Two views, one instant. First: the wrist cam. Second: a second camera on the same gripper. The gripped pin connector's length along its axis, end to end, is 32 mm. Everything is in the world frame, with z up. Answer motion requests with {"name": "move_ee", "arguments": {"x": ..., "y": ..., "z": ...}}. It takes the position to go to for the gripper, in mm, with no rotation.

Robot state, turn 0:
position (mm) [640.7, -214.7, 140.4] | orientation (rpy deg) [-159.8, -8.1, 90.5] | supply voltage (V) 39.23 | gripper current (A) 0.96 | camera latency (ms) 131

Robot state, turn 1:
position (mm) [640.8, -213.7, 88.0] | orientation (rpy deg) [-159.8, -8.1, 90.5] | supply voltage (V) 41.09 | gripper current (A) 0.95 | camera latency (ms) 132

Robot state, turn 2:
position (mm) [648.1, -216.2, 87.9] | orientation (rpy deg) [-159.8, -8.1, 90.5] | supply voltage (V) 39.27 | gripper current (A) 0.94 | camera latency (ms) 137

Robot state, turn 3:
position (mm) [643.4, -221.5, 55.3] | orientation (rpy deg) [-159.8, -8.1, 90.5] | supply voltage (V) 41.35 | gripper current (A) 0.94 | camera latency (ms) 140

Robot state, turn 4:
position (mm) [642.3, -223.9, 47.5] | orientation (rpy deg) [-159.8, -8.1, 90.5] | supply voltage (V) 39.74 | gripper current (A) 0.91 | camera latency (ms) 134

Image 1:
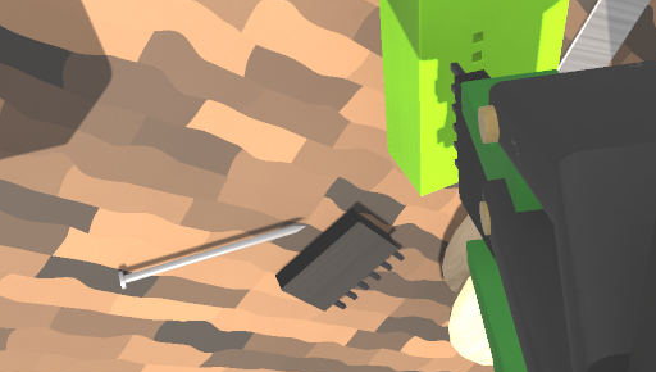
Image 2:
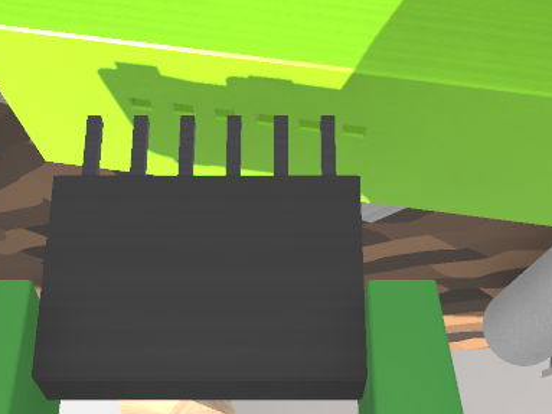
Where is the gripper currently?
[642.3, -223.9, 47.5]
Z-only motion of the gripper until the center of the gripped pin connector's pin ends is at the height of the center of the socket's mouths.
{"name": "move_ee", "arguments": {"x": 642.3, "y": -223.9, "z": 43.2}}
